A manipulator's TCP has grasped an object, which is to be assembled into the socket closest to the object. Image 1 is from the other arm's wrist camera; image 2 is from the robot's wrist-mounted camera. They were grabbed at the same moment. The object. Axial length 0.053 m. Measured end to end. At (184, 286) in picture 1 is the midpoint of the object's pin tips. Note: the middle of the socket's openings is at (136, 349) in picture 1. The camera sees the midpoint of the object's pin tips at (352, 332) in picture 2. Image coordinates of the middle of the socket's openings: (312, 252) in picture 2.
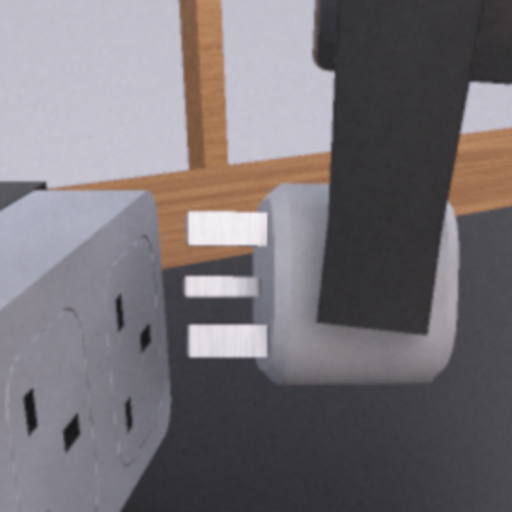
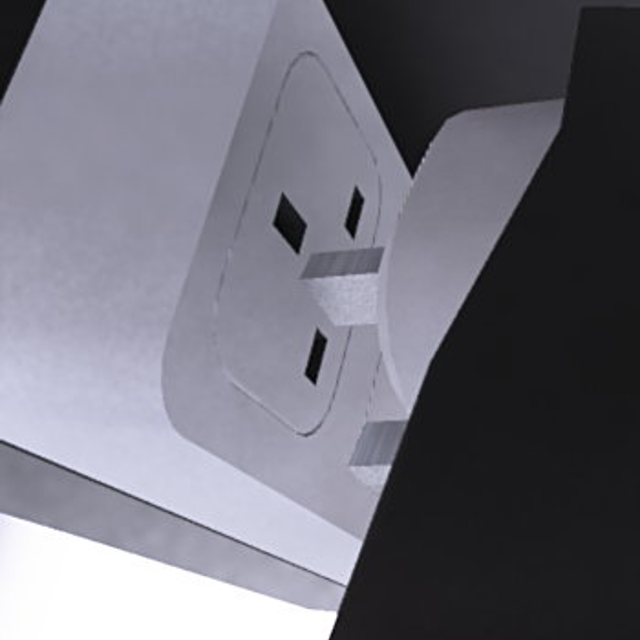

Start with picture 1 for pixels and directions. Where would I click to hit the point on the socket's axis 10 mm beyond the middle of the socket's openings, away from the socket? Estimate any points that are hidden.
(182, 350)
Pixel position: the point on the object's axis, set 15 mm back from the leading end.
(255, 286)
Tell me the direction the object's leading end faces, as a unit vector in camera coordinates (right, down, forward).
[-0.99, 0.01, -0.10]
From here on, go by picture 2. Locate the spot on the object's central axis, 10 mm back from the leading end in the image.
(428, 326)
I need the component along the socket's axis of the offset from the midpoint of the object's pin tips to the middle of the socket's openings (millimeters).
9.8
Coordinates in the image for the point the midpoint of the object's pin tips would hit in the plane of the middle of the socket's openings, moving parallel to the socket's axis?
(270, 324)
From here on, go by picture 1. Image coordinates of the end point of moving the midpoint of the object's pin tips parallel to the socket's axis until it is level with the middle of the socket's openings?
(138, 285)
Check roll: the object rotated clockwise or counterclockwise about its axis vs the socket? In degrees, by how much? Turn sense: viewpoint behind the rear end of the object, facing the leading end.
17.3° clockwise
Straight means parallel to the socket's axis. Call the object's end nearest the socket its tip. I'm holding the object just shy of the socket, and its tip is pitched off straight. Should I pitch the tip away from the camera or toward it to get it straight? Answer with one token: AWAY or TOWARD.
AWAY
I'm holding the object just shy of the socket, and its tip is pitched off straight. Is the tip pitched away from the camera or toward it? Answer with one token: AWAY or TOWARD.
TOWARD
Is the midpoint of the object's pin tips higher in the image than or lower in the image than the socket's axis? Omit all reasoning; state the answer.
Higher
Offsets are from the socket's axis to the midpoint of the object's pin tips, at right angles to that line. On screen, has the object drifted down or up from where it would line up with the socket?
Up
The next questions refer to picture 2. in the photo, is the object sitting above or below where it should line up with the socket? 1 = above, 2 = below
2
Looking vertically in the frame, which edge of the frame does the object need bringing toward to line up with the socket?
The top edge
